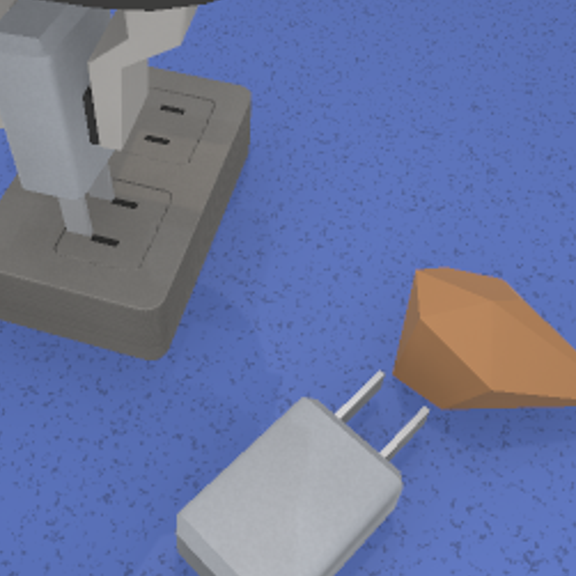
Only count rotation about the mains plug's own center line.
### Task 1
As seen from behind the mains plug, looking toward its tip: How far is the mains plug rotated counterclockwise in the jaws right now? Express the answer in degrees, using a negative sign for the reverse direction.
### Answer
-5
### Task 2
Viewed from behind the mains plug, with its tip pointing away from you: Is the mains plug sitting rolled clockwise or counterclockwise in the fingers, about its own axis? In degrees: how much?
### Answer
Clockwise, 5 deg
